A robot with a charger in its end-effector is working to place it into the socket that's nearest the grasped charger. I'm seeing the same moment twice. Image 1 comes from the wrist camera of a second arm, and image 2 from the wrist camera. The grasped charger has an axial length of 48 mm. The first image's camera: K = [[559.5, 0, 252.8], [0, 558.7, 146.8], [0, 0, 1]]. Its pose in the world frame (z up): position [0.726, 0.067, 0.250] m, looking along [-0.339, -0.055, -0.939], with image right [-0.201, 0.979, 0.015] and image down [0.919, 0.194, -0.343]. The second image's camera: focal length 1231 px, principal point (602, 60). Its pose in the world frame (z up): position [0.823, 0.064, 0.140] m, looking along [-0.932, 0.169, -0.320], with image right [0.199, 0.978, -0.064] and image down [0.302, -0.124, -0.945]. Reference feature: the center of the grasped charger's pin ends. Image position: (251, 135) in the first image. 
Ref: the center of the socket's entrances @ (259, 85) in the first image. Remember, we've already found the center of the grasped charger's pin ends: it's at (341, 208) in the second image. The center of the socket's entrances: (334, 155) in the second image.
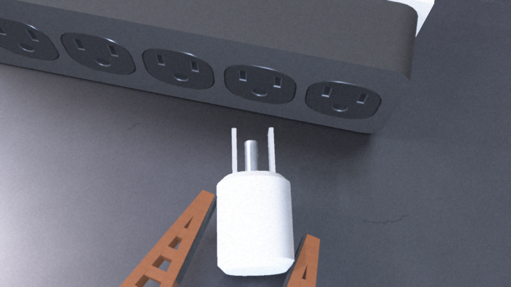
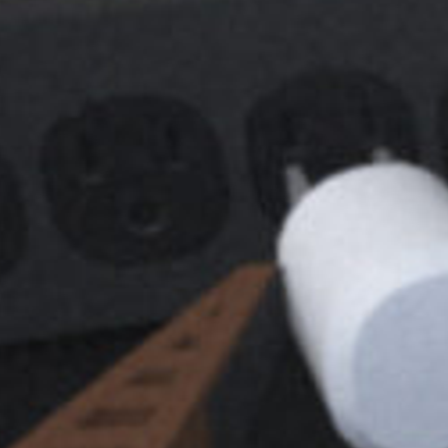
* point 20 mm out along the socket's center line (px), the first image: (248, 135)
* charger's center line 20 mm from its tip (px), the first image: (253, 189)
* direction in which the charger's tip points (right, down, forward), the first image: [-0.03, -0.94, 0.34]
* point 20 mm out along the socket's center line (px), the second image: (333, 206)
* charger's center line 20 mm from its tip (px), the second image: (377, 264)
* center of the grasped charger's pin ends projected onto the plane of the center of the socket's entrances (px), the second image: (341, 158)
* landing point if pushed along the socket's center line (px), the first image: (262, 86)
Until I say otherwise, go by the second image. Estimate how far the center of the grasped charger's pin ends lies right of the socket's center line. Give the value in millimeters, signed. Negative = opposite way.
1.1
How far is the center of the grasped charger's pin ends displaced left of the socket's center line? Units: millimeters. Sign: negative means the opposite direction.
-1.1
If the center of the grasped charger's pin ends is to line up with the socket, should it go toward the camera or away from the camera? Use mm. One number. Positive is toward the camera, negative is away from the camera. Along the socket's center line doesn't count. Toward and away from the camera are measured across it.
0.6
